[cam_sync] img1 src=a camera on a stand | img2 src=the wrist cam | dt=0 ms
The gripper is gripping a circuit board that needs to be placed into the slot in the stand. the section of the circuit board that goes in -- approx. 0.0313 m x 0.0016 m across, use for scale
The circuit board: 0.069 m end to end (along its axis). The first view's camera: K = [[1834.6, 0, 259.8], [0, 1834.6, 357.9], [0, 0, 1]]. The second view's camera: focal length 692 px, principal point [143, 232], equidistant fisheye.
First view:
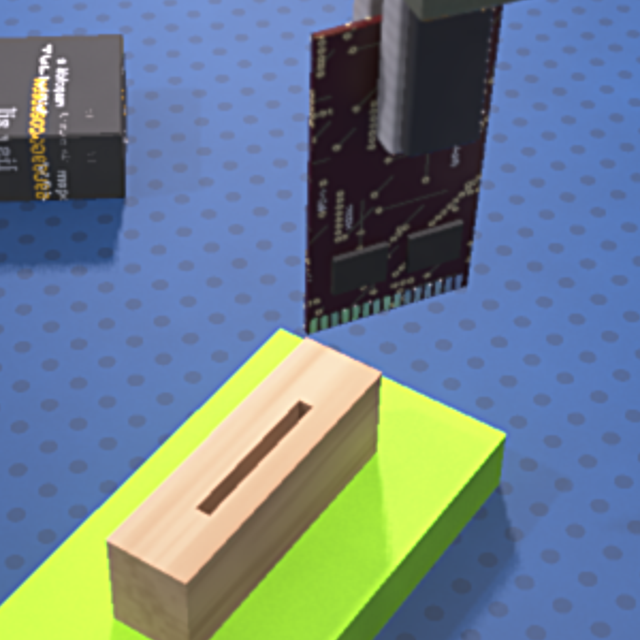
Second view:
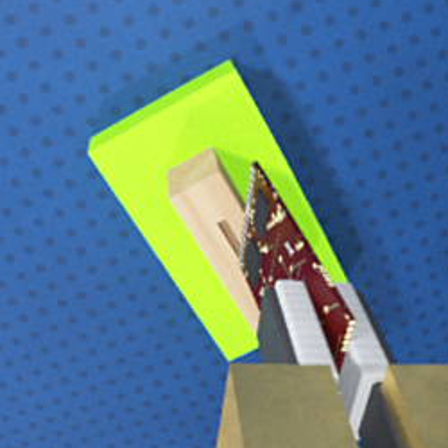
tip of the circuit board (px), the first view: [386, 307]
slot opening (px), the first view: [255, 456]
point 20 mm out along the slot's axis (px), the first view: [255, 376]
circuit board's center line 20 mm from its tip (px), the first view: [392, 231]
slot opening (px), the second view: [245, 260]
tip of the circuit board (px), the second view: [247, 212]
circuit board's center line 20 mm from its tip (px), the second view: [267, 251]
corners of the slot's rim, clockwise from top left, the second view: [216, 223], [225, 218], [271, 295], [262, 299]
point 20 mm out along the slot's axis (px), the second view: [254, 294]
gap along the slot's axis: 22.2 mm
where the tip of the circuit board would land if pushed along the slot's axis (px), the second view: [237, 180]
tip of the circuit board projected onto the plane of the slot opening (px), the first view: [381, 396]

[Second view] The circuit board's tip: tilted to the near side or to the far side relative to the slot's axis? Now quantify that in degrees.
5° to the near side

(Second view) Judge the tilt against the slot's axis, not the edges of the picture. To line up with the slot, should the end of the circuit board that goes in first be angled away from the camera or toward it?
away

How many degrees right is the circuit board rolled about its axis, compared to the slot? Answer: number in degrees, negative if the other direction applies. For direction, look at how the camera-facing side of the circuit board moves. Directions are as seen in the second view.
34

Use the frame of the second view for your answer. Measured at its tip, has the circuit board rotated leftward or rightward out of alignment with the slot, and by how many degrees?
Leftward, 6°

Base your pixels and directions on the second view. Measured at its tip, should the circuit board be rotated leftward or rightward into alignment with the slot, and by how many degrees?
Rightward, 6°

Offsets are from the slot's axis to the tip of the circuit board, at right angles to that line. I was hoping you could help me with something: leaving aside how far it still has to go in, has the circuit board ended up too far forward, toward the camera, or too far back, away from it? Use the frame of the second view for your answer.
forward

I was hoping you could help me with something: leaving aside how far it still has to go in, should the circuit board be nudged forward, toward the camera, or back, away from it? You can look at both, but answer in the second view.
back
